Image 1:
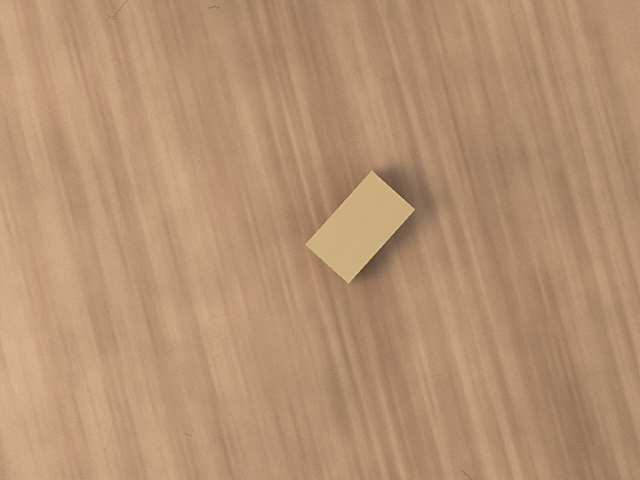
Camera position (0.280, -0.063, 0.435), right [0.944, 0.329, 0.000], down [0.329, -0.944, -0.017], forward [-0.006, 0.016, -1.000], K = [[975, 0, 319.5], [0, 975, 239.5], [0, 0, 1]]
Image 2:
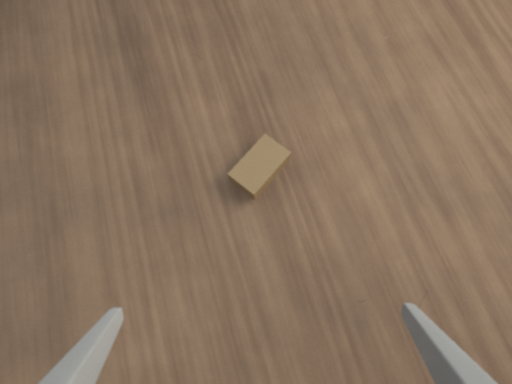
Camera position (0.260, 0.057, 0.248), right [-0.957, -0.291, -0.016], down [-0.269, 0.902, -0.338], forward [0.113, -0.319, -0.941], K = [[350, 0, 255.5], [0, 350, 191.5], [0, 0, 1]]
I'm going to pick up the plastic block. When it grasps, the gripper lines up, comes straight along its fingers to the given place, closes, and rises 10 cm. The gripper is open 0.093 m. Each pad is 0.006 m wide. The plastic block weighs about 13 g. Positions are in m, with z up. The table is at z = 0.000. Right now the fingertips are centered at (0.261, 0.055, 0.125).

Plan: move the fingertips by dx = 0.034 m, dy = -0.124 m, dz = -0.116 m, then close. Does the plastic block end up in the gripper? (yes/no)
no

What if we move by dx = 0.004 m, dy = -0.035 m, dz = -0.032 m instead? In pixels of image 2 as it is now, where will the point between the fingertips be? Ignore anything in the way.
(276, 231)

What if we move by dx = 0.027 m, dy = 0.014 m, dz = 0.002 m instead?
(169, 330)

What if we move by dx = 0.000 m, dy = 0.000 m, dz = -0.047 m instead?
(262, 313)

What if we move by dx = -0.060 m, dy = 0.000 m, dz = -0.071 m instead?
(376, 350)

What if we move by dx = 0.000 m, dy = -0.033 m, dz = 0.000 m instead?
(287, 219)

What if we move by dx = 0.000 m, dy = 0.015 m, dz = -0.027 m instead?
(251, 349)

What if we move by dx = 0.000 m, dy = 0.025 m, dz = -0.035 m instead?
(243, 375)
